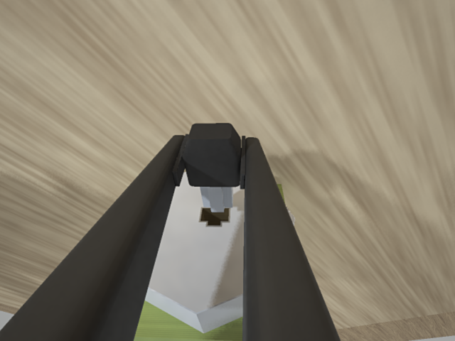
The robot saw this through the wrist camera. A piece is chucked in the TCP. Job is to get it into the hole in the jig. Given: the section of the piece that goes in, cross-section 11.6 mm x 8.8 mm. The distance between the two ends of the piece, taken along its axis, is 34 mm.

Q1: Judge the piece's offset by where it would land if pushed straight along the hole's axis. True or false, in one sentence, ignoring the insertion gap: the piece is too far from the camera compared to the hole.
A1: False, it is not too far from the camera.
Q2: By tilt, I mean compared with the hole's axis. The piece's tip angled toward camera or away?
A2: away
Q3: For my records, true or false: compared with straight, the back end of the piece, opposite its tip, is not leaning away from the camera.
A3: True
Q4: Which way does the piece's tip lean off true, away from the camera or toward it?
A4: Away
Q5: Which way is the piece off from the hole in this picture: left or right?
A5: right
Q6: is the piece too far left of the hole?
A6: no
